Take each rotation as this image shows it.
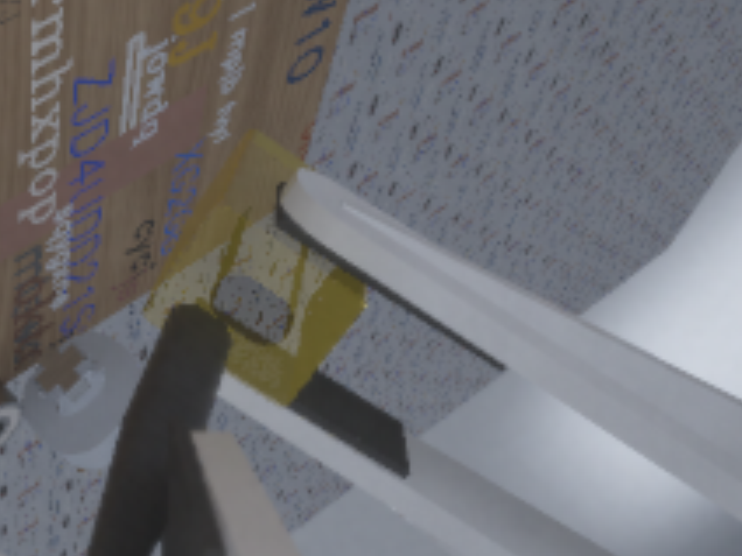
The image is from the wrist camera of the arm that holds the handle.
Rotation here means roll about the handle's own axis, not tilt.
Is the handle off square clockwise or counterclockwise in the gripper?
clockwise
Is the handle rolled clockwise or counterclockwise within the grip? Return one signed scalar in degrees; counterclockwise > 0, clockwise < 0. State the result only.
-29
